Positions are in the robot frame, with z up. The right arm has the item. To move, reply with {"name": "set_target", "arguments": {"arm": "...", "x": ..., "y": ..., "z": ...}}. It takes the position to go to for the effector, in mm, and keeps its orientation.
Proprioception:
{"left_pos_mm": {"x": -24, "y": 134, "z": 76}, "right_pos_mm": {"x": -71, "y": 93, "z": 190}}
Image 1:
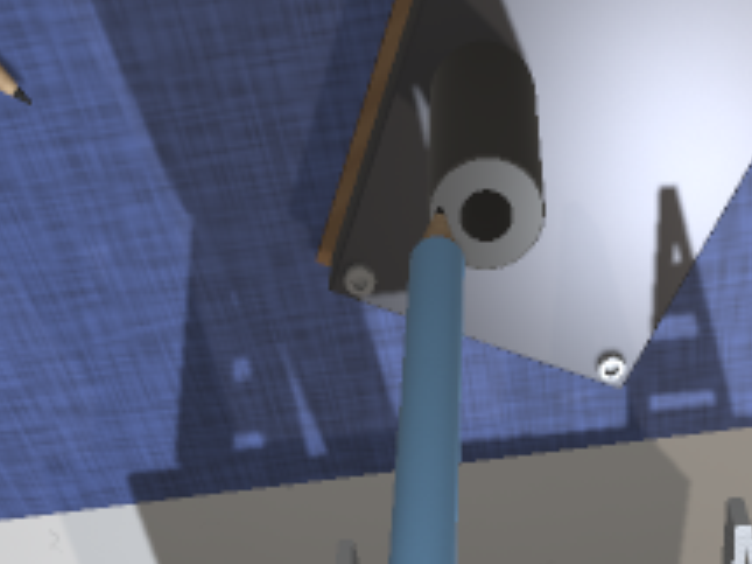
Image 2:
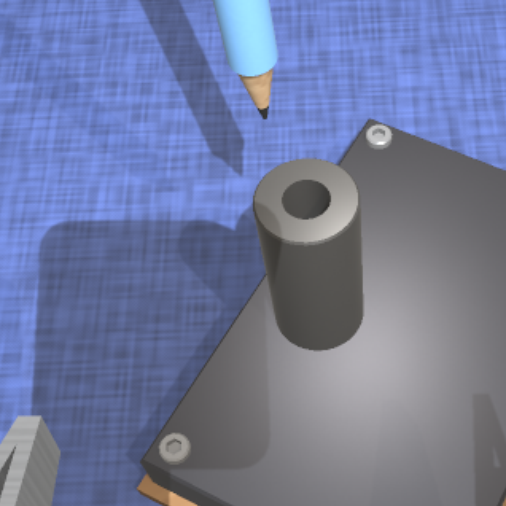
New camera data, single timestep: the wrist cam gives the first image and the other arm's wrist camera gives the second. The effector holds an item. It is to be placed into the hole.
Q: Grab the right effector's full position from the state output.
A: {"x": -71, "y": 93, "z": 190}

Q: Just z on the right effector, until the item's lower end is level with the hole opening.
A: {"name": "set_target", "arguments": {"arm": "right", "x": -71, "y": 93, "z": 178}}
